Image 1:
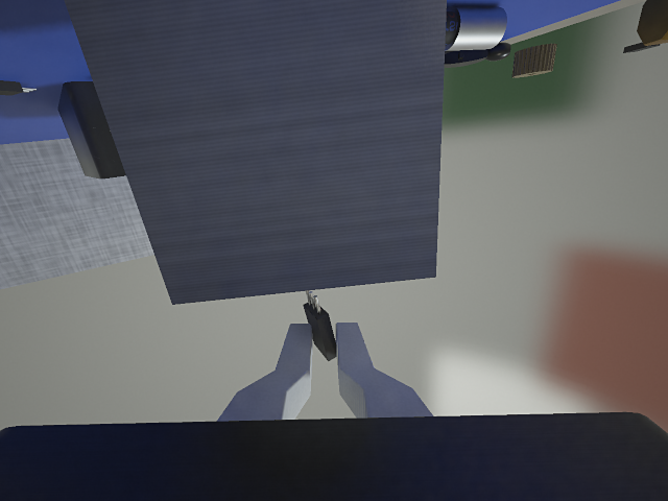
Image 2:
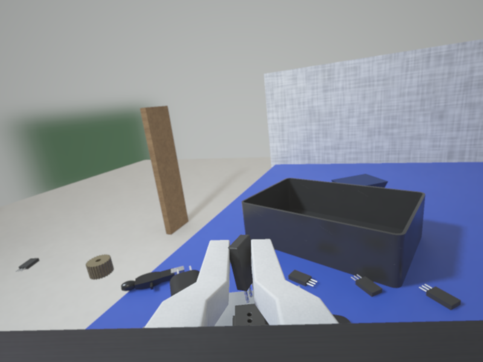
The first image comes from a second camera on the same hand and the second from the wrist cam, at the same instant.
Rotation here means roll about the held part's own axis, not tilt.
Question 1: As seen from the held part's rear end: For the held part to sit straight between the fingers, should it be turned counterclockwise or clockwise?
counterclockwise
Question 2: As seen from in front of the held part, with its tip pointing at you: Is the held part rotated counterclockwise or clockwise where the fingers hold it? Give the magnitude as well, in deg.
counterclockwise, 27°
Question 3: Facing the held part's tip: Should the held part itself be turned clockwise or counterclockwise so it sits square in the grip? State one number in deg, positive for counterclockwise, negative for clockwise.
-27
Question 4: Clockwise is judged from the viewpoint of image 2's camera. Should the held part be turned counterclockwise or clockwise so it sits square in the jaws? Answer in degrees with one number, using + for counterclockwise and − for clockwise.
+27
